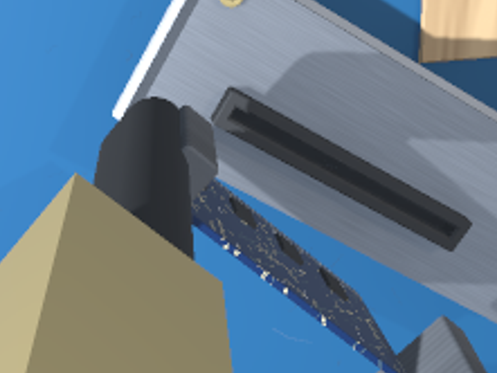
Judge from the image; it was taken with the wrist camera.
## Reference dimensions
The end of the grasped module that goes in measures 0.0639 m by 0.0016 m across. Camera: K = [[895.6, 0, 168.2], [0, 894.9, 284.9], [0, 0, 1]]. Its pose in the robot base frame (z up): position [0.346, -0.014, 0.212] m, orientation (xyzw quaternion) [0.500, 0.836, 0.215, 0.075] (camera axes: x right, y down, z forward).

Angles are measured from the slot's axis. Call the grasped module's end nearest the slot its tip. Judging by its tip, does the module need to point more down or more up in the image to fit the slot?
up

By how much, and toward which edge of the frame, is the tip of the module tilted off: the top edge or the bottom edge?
1.7° toward the bottom edge

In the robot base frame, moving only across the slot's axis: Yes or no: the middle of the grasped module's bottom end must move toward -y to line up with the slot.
no

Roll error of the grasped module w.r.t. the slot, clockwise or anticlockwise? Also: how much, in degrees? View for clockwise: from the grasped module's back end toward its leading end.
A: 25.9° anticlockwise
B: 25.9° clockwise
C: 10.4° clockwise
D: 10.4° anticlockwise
C

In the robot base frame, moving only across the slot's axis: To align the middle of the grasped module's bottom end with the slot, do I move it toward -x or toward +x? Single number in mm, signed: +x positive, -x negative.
-18.4

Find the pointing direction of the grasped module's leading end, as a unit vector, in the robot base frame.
[0.01, 0.04, -1.00]

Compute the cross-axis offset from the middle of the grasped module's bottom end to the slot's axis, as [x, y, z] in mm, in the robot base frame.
[-18.4, 14.2, 0.0]

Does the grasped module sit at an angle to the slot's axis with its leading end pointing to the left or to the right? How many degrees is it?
1.7° right

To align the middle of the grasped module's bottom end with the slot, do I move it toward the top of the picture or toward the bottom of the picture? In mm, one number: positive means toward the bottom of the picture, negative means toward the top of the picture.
-9.1

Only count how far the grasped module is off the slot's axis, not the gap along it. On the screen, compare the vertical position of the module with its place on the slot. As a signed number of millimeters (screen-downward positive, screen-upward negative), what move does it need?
-9.1 mm

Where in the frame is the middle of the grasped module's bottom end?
(261,219)

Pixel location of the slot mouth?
(348,176)

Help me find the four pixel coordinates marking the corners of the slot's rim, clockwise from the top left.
(236,108), (457,228), (450,238), (230,118)

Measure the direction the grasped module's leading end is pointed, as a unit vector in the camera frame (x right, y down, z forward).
[-0.06, -0.41, 0.91]

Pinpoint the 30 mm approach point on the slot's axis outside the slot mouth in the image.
(386,222)

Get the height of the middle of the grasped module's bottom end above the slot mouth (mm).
3.8

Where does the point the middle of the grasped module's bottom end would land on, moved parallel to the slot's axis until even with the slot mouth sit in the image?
(258,214)

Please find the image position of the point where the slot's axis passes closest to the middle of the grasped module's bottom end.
(352,181)
